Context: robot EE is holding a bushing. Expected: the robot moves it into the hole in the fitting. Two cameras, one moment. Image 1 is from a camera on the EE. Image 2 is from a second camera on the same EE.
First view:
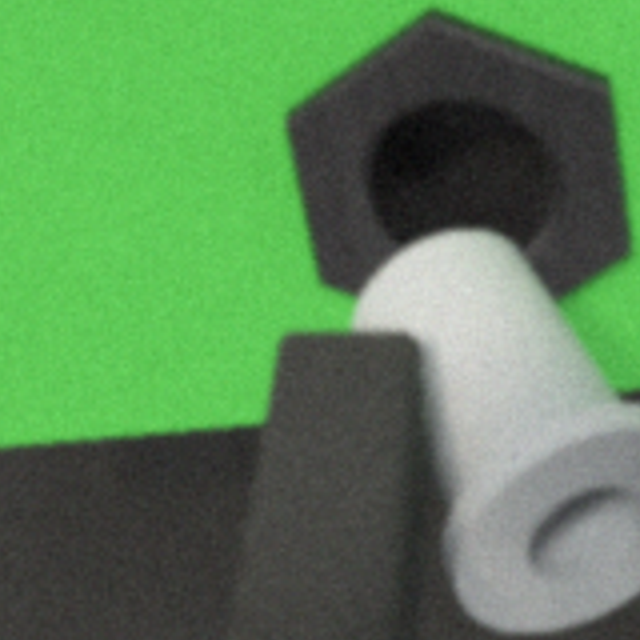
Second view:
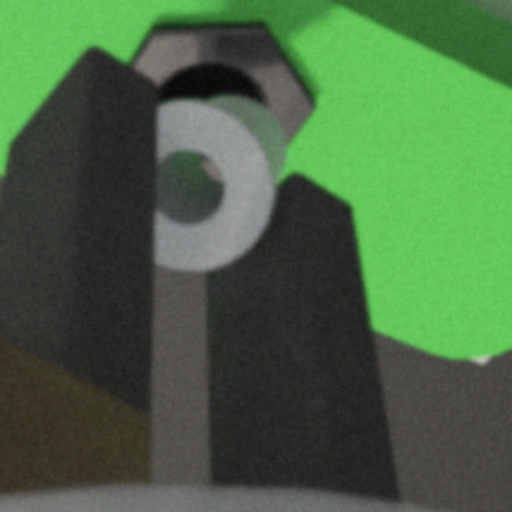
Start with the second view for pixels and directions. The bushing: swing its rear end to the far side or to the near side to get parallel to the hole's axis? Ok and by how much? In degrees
27.5° to the far side
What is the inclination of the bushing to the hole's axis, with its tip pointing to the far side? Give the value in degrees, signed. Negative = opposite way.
27.5
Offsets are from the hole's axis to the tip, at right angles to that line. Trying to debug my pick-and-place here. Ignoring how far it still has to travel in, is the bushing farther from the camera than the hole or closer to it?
Closer
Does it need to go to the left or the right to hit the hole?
left
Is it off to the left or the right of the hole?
right
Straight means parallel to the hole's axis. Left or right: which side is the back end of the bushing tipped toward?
Left
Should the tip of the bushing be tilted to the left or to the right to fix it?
The tip should be tilted to the left.
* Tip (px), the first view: [440, 307]
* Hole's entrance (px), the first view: [459, 192]
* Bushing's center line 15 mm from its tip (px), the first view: [543, 469]
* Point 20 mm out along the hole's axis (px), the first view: [434, 359]
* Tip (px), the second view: [231, 151]
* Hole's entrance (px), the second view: [209, 112]
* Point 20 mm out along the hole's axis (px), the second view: [216, 224]
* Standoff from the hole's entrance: 9.9 mm
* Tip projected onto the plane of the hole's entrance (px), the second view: [227, 98]
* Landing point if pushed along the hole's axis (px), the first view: [452, 228]
